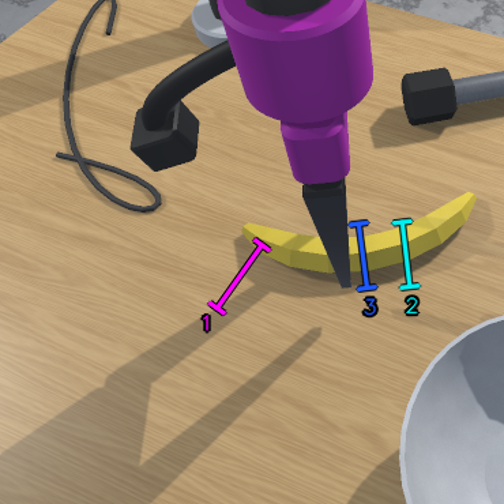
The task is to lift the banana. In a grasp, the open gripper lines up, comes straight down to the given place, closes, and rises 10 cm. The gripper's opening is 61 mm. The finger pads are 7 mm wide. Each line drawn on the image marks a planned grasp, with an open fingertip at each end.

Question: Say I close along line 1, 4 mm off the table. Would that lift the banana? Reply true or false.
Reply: false
